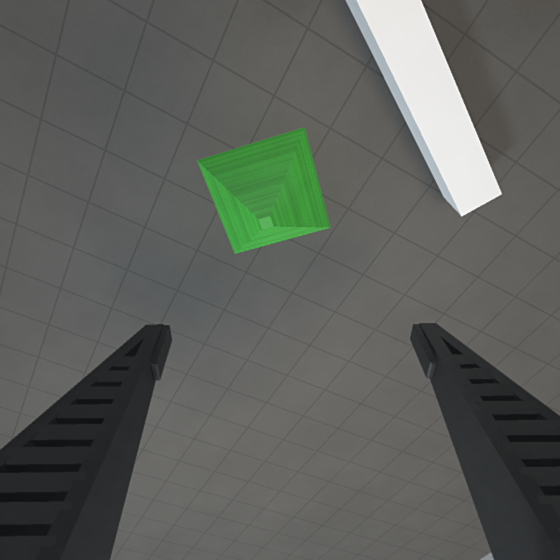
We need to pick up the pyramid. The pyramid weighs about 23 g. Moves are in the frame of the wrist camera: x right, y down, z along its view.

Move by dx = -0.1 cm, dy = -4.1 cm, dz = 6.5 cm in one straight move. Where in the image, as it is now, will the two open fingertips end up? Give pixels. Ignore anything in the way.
[207, 216] and [360, 216]

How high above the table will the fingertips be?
1.7 cm

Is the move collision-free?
Yes
